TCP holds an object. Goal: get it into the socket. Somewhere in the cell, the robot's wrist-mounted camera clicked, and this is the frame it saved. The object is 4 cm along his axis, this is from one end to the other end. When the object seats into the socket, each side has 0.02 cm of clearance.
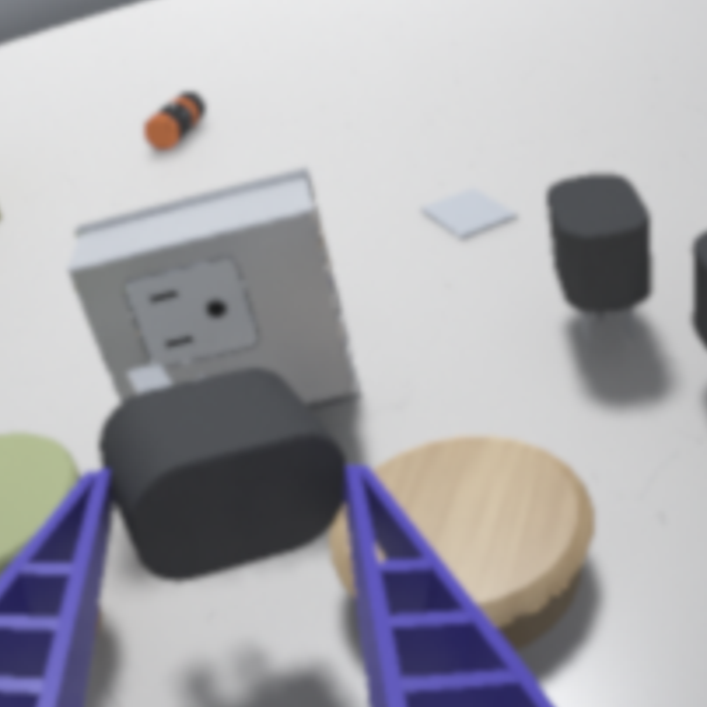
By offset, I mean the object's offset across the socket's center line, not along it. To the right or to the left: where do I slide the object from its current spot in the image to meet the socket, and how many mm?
To the right, 3.1 mm
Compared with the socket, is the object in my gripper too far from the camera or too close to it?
It's too close to the camera.
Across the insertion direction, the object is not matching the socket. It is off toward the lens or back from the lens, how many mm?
Toward the lens, 2.6 mm.
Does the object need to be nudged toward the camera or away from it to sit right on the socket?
Away from it
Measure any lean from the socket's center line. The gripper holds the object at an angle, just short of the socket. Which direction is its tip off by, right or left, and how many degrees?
Left, 20 degrees
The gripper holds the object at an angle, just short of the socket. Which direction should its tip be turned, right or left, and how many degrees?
Right, 20 degrees
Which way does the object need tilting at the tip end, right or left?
Right
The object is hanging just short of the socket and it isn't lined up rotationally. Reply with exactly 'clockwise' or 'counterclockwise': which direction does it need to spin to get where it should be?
counterclockwise
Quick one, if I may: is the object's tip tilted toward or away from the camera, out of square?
Away
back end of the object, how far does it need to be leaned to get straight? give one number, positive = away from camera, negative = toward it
+5°
